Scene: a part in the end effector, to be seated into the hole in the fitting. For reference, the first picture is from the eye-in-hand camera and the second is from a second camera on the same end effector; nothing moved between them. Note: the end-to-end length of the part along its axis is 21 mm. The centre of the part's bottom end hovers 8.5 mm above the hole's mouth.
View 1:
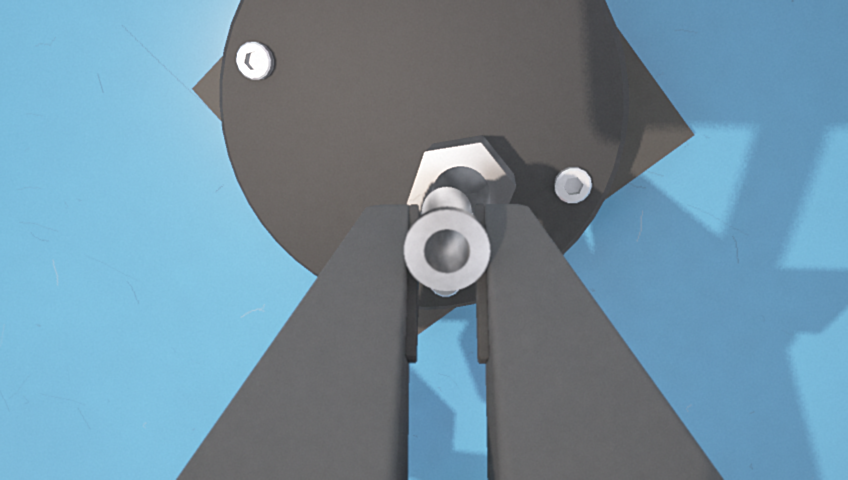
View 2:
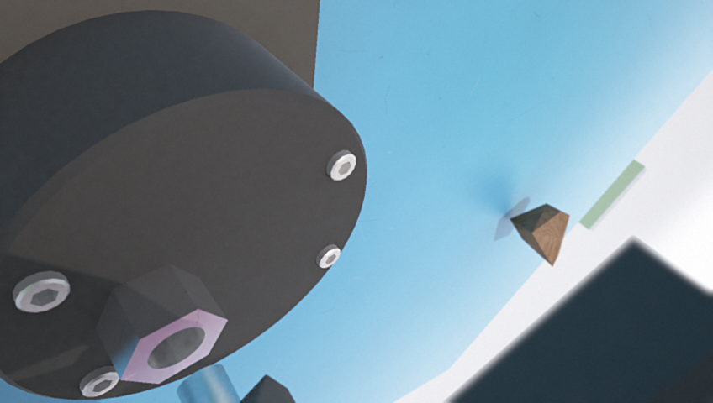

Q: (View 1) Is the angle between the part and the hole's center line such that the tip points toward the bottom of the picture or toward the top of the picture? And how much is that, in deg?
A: 0°
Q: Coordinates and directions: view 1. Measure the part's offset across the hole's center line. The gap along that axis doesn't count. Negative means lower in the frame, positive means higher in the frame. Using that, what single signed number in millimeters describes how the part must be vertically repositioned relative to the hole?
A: +0.9 mm
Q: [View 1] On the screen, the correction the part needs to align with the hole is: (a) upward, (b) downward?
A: (a) upward
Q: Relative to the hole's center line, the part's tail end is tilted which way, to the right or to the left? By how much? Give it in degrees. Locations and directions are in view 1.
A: right, 5°
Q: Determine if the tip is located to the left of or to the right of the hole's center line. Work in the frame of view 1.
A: left
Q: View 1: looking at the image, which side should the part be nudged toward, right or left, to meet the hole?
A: right
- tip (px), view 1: (446, 211)
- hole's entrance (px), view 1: (460, 195)
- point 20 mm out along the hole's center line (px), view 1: (451, 225)
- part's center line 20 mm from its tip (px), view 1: (446, 250)
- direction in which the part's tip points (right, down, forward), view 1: [0.03, -0.31, 0.95]
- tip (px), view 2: (200, 379)
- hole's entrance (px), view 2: (177, 348)
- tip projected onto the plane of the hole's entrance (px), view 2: (178, 341)
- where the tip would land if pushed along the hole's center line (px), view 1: (451, 199)
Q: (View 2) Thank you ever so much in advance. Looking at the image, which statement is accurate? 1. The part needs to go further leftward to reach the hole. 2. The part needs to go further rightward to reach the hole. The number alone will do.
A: 1
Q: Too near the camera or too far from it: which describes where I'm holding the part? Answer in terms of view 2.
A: Too near the camera.
